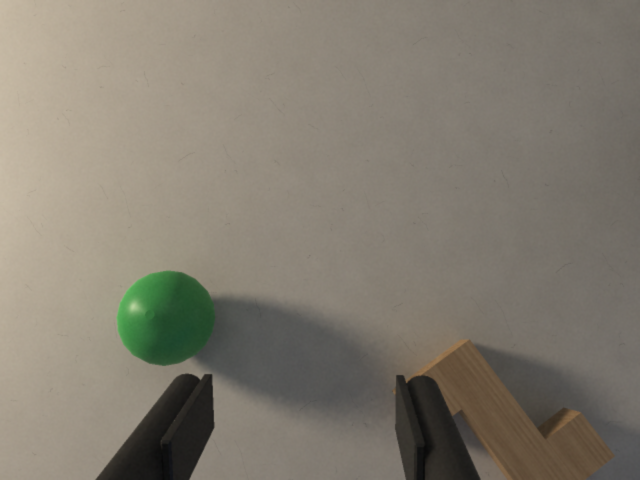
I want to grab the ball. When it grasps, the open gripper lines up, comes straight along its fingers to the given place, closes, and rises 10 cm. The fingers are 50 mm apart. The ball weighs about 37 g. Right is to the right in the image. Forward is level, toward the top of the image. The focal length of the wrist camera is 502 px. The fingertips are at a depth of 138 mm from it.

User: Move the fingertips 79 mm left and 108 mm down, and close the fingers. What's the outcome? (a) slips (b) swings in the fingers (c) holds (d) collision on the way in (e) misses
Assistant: e
